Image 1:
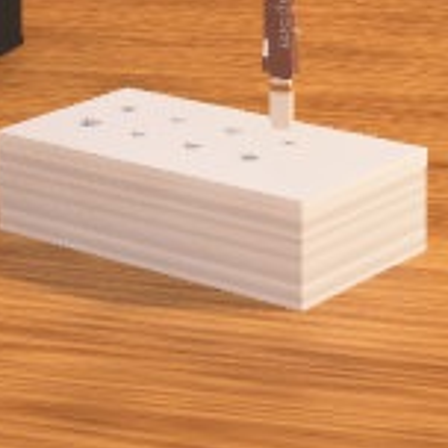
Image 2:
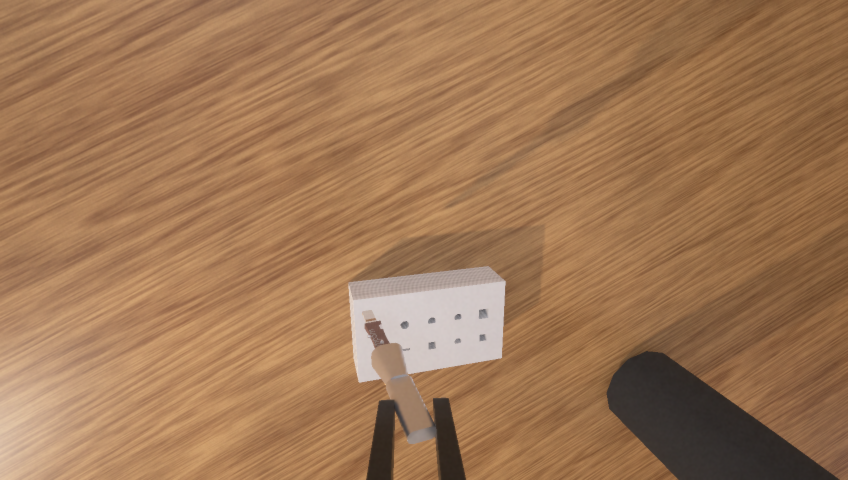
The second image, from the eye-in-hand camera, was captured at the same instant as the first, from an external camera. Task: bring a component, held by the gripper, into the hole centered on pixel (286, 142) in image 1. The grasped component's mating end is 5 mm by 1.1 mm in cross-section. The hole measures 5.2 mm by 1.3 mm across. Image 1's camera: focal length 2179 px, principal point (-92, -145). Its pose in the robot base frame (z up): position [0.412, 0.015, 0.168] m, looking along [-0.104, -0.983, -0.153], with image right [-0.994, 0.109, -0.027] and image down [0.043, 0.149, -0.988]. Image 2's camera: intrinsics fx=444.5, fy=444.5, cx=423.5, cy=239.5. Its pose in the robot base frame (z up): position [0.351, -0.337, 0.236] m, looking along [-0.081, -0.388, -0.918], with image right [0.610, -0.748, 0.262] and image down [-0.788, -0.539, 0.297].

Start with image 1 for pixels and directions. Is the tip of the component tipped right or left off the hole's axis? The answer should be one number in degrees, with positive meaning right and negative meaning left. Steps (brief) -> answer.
Tip at (281, 129)
20 mm back along its center line: (279, 34)
If it were straight, that would be at (281, 36)
The difference has a component of 1.9 px left
At about 4.83 px/mm, that's 1.9 / 4.83 = 0.4 mm
Its rear end leans asin(0.4 / 20) = 1° that way, so its tip points right
Answer: 1
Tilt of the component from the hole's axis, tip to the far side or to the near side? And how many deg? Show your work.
If it were straight, the component would be seen about 74° from end-on
It's seen about 81° from end-on
Its rear end leans 81 - 74 = 7° to the far side, so its tip points to the near side
Answer: 7° to the near side
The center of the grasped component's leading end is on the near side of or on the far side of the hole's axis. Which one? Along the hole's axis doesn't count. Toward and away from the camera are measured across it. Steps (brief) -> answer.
Image 1: tip at (281, 129), hole at (286, 142)
Image 2: tip at (366, 311), hole at (405, 349)
Let g be the gap along the axis, d the offset away from image 1's camera, and s the offset to the right in image 1
s ≈ -0.9 mm
In image 1 it looks 2.8 mm out along the axis: 0.96 g + 0.28 d = 2.8
In image 2 it looks -24.6 mm out along the axis: 0.56 g + 0.8 d + 0.22 s = -24.6
Solving: g = 14.8 mm, d = -40.9 mm
Answer: near side
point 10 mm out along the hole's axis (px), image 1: (286, 100)
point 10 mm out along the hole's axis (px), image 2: (409, 359)
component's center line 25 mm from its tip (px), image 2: (379, 340)
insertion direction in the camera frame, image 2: [-0.26, -0.30, 0.92]
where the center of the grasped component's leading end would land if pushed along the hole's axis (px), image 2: (362, 298)
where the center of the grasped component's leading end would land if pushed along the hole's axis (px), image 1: (281, 197)
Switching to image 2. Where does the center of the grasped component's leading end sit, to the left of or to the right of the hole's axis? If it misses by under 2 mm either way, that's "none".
left
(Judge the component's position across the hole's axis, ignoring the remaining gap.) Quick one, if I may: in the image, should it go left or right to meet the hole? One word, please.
right
